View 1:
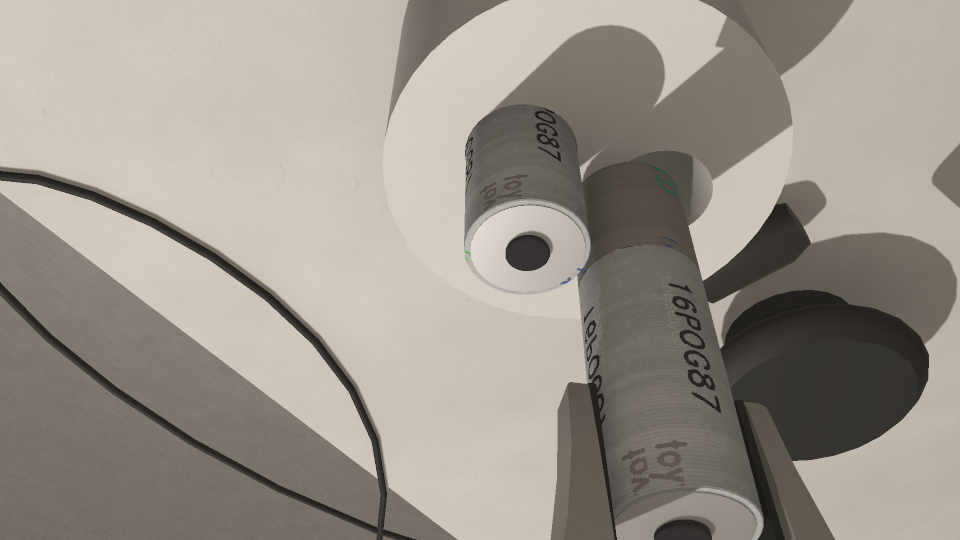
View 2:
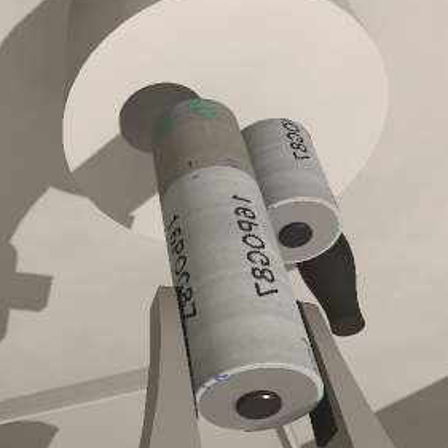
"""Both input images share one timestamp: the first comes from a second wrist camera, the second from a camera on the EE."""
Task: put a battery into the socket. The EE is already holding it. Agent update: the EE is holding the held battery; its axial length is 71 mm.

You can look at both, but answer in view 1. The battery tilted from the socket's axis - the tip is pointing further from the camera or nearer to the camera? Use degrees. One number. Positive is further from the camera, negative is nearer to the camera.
0.8
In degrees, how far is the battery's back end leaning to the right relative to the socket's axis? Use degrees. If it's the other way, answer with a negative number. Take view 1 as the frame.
-1.4
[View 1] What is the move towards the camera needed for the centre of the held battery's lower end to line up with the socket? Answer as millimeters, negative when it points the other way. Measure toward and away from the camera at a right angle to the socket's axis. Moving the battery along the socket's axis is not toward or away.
-3.1
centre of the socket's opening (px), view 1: [658, 195]
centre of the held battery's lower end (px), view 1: [625, 205]
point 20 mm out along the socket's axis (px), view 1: [676, 262]
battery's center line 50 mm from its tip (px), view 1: [660, 410]
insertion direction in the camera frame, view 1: [0.00, -0.67, 0.74]
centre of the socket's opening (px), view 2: [162, 120]
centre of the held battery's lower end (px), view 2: [194, 134]
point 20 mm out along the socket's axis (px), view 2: [170, 173]
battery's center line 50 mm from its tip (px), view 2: [234, 301]
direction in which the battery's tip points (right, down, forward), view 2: [-0.03, -0.68, 0.73]
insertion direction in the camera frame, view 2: [0.00, -0.67, 0.74]
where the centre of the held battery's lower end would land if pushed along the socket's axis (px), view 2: [191, 123]
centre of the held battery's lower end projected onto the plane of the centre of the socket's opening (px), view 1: [622, 191]
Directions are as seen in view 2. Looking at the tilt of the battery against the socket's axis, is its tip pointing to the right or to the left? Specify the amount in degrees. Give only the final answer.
left, 1.5°
